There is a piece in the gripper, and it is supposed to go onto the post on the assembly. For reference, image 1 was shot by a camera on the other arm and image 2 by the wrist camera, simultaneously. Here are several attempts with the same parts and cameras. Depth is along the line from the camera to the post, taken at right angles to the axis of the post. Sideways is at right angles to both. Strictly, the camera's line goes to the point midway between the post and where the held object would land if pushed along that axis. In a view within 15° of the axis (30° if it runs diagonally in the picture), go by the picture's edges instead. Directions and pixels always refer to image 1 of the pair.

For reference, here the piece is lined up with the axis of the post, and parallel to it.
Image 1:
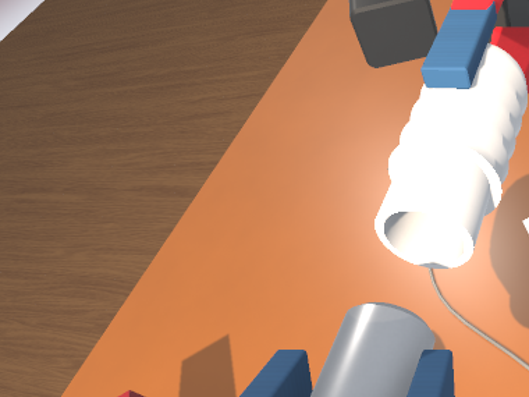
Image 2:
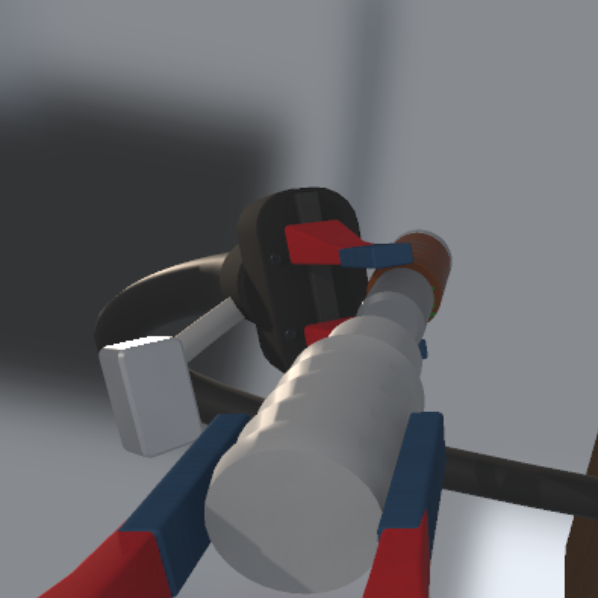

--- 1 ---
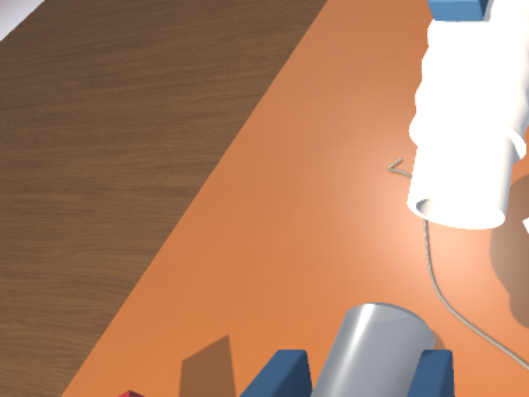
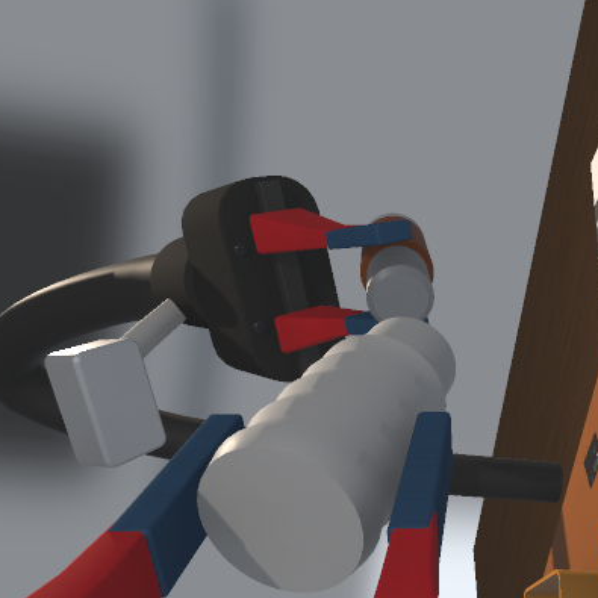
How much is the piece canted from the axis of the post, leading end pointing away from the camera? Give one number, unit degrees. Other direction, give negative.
20

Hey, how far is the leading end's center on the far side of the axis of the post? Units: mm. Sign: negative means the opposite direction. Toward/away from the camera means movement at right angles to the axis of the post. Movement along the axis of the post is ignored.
-2.7

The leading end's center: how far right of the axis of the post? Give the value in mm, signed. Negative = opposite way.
5.9
